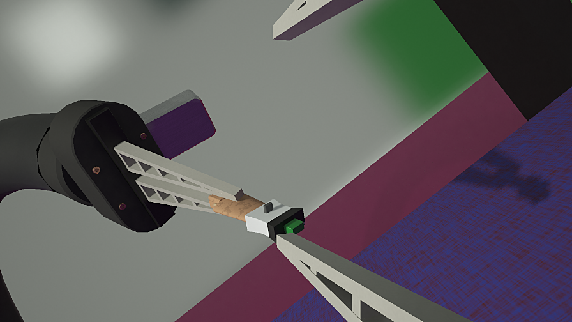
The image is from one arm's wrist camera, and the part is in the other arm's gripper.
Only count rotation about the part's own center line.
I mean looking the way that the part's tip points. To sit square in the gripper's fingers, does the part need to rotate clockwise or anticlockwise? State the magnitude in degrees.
Clockwise, 16°
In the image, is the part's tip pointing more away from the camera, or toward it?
Toward
